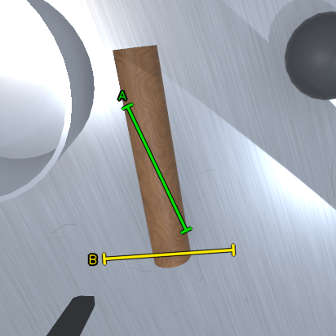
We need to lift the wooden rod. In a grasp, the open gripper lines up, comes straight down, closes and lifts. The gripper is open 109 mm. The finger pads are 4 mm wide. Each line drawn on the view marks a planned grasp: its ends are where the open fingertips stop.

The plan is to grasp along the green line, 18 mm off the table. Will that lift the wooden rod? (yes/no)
no
